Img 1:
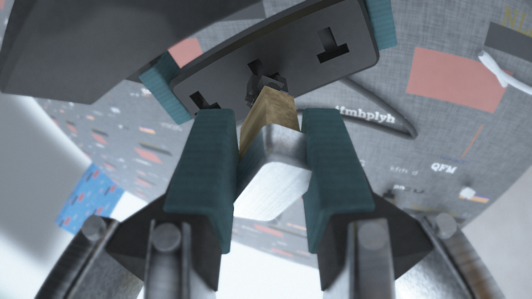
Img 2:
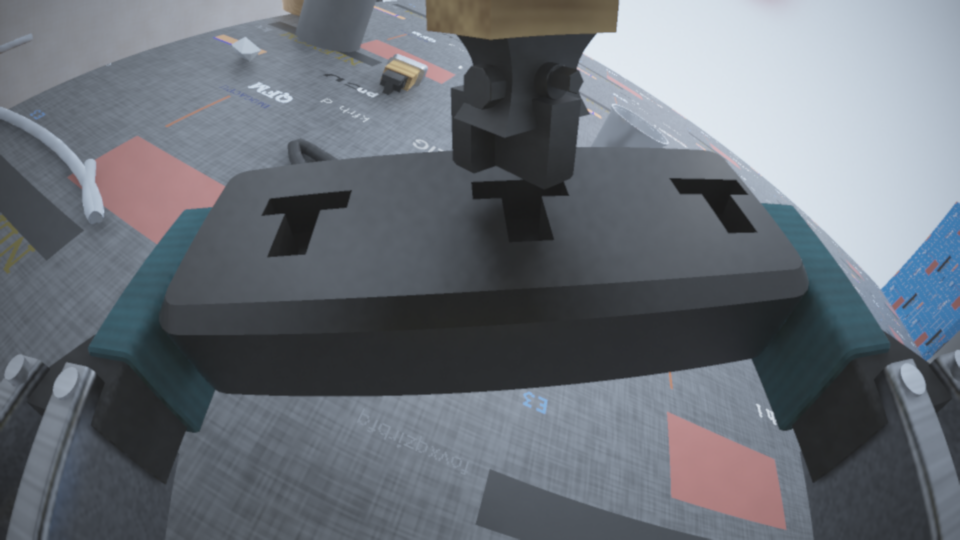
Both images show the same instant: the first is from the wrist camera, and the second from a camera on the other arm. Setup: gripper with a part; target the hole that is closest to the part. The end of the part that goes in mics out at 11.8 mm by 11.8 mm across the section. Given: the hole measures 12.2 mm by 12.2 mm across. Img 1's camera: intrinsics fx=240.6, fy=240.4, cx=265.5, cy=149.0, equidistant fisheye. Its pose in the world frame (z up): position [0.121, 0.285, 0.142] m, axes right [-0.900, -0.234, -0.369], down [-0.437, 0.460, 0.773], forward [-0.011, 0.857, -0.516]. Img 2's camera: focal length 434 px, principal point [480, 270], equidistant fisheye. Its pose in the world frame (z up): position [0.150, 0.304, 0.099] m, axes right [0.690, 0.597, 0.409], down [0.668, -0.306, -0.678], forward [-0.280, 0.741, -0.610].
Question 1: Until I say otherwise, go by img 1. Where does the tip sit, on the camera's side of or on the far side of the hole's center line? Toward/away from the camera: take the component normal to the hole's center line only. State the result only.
far side
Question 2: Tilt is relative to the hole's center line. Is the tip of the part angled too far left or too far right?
Too far left
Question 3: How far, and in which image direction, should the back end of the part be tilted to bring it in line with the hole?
3° to the left
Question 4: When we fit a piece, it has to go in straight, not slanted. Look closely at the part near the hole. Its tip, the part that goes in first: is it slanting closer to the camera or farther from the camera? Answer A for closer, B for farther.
A
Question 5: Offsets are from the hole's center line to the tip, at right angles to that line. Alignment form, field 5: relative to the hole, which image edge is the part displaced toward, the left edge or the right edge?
Right edge
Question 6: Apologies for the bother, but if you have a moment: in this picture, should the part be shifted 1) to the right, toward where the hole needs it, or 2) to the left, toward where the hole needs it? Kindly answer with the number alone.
2
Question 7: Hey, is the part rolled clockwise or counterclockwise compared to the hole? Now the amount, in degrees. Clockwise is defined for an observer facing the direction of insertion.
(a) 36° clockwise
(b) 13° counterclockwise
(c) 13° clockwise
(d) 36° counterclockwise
d
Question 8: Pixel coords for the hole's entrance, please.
[260, 74]
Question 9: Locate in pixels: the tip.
[264, 84]
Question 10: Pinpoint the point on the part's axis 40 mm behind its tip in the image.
[268, 174]
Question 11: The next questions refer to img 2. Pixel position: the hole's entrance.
[524, 207]
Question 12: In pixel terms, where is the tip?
[522, 167]
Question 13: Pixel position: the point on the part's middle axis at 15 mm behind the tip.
[527, 42]
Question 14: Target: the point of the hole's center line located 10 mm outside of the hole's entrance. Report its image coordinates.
[528, 134]
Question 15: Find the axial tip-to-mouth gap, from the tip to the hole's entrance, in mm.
4.1 mm
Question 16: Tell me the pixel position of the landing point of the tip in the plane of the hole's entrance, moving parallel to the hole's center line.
[520, 195]
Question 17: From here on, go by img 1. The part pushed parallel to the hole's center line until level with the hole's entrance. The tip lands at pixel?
[264, 79]
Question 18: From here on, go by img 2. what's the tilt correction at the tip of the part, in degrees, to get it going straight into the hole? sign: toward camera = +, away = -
-7°
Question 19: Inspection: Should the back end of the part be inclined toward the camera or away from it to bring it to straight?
The back end should be inclined 7° toward the camera.
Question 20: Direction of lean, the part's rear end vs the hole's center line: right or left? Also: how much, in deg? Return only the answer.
0°
